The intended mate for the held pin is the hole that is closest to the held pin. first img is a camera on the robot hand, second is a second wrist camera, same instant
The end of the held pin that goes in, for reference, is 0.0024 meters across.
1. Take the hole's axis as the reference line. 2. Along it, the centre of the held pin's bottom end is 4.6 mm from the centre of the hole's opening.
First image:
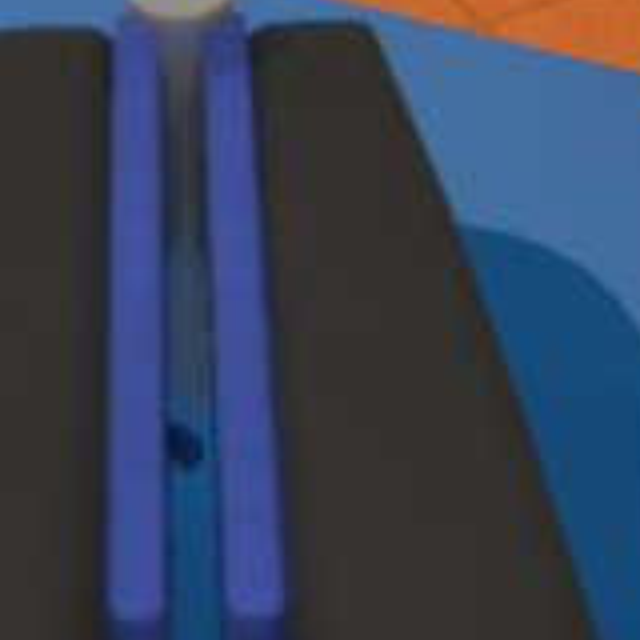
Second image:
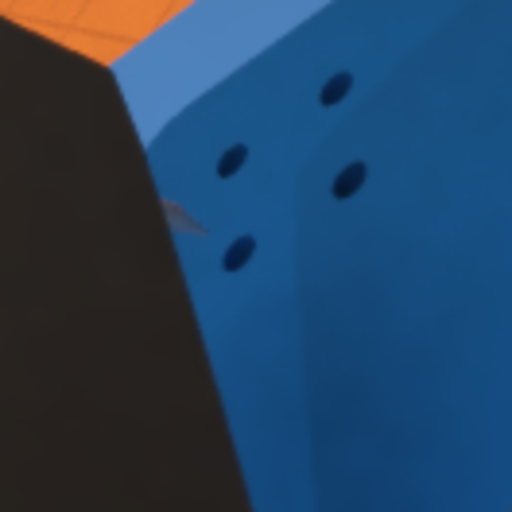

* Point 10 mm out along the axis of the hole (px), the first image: (214, 356)
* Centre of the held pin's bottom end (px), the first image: (190, 419)
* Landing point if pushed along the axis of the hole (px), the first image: (172, 459)
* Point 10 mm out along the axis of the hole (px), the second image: (167, 195)
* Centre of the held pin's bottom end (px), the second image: (207, 233)
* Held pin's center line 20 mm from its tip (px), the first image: (184, 194)
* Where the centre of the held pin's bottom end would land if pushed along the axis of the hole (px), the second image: (239, 259)
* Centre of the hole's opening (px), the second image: (238, 253)
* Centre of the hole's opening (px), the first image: (172, 448)

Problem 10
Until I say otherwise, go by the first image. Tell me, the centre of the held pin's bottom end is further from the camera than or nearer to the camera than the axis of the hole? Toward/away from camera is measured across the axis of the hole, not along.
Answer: Nearer

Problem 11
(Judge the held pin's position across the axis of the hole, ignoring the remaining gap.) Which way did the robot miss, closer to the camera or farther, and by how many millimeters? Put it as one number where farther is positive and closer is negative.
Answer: -0.8 mm

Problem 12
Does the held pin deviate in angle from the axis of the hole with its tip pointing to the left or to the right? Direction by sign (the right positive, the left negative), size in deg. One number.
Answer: 15

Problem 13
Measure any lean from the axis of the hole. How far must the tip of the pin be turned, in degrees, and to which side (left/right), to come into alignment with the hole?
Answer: 15 degrees, left

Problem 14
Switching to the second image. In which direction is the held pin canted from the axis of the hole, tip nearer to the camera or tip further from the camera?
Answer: Nearer

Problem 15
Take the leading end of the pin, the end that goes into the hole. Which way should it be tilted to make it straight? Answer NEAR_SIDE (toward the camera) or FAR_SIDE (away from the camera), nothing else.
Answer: FAR_SIDE

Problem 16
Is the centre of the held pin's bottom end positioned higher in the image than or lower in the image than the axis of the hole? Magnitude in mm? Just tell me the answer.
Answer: Lower, 0.4 mm
